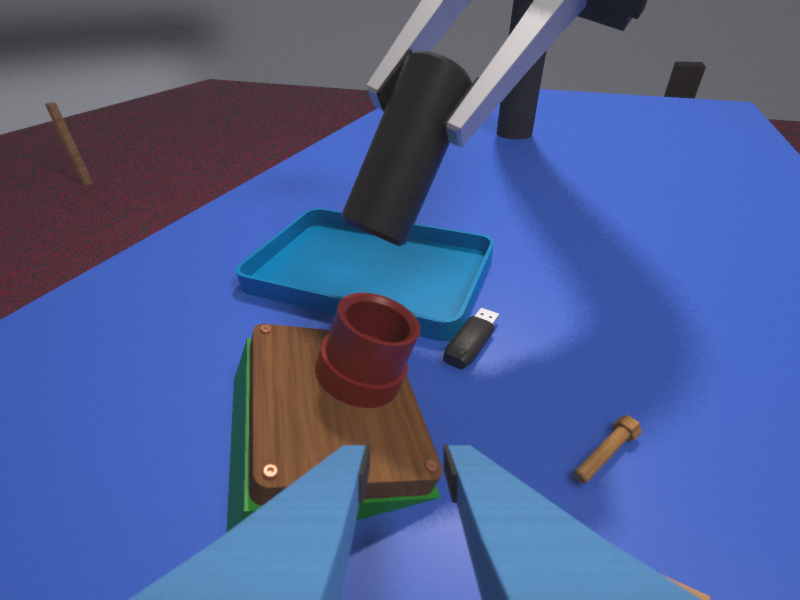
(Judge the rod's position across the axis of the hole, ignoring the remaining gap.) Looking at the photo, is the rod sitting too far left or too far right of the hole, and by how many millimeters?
Too far left, 15 mm
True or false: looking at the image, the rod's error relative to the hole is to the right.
False
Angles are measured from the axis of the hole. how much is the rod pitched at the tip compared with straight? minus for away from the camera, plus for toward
+23°
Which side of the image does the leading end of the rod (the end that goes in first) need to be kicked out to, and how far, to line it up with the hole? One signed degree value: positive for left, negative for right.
-4°
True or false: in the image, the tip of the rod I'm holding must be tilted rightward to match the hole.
True
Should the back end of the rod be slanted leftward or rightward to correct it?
It should be slanted leftward.
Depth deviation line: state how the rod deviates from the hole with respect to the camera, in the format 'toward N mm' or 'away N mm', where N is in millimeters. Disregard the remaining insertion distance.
away 8 mm
